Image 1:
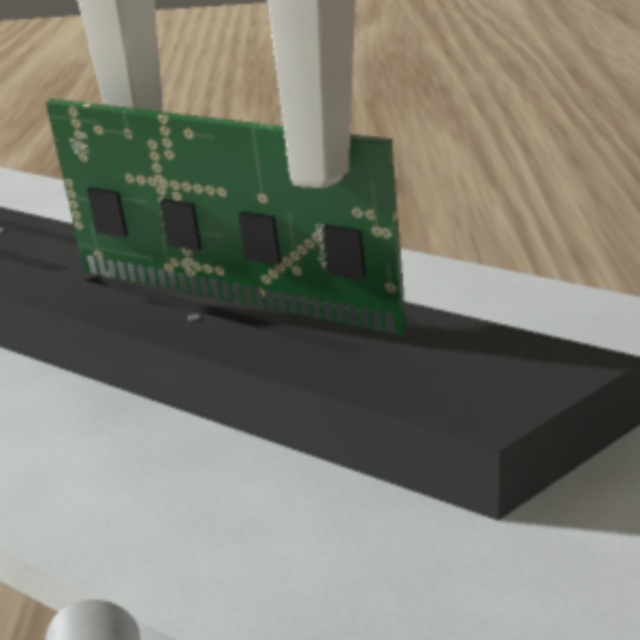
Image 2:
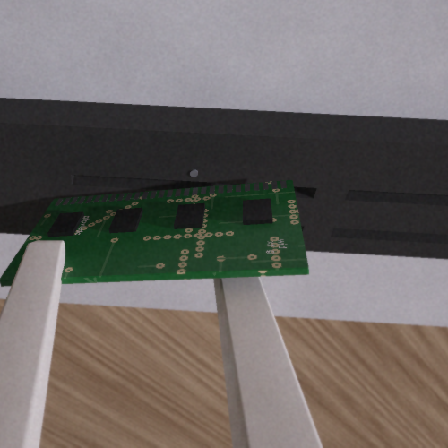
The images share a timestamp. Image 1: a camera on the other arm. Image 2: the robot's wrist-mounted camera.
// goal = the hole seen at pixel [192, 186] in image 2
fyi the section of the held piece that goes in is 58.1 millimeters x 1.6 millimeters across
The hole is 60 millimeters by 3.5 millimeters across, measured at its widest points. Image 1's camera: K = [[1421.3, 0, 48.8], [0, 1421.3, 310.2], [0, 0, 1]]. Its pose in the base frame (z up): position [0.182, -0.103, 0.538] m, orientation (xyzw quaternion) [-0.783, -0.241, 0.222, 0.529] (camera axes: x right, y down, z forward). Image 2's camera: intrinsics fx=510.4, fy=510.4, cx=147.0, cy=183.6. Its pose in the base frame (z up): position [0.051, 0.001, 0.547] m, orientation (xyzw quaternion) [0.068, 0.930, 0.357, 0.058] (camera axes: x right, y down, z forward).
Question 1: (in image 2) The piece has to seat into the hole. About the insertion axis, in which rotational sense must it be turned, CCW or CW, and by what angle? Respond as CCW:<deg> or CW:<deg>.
CW:13

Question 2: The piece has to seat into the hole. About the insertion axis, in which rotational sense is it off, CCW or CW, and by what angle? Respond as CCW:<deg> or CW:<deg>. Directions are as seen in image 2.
CCW:13

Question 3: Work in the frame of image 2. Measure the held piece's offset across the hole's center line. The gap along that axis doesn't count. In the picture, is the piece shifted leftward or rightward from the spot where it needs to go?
It's shifted leftward.

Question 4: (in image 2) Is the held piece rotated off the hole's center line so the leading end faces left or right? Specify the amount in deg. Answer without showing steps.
Right, 6°

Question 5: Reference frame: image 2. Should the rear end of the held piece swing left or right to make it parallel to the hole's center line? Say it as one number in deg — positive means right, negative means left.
6

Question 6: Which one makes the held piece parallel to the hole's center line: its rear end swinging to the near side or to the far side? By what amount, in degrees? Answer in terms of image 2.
Far side, 15°

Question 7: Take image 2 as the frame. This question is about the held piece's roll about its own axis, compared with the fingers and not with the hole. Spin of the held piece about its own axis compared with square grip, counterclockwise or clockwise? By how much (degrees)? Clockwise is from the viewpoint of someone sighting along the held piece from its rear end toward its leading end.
Counterclockwise, 11°

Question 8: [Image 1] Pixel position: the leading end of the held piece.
[235, 299]

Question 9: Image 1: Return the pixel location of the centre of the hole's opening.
[212, 311]

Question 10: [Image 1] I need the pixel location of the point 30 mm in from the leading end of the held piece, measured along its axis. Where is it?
[209, 139]

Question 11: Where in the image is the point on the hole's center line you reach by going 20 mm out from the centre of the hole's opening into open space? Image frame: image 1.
[206, 195]

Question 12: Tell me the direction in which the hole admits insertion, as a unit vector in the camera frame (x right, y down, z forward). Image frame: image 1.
[0.09, 0.94, 0.34]

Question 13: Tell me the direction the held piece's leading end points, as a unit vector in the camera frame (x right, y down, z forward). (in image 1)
[0.20, 0.80, 0.56]

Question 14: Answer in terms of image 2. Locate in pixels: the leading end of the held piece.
[167, 192]

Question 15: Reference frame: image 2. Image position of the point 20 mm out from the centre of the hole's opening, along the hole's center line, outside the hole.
[192, 248]

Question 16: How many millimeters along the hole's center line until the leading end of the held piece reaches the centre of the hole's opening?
3.5 mm

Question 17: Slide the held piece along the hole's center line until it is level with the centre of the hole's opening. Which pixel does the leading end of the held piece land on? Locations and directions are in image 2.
[168, 182]

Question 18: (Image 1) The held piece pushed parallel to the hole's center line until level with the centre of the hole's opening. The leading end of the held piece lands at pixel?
[236, 320]

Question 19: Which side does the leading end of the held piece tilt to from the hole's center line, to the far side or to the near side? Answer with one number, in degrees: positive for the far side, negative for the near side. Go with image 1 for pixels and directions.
15

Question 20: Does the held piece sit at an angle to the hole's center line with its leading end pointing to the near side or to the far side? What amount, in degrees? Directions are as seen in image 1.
Far side, 15°
